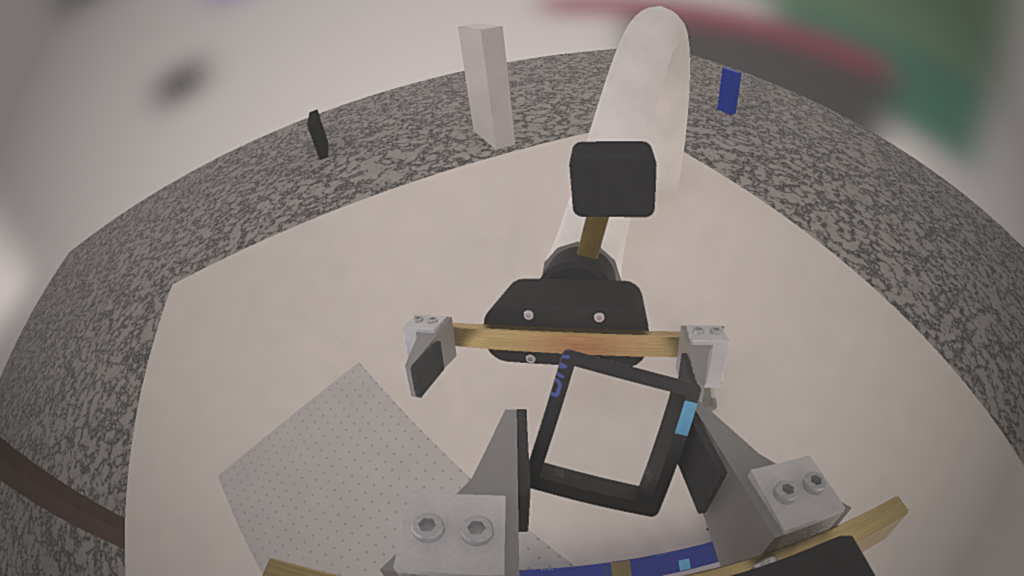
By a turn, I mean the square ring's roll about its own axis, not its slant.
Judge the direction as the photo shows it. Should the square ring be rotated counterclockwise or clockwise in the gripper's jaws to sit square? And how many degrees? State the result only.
Counterclockwise, 17°

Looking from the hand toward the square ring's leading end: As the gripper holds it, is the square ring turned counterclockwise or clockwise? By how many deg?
Clockwise, 17°

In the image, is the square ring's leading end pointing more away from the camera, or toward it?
Away

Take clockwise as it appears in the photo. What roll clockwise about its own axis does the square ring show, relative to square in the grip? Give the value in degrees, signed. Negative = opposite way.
+17
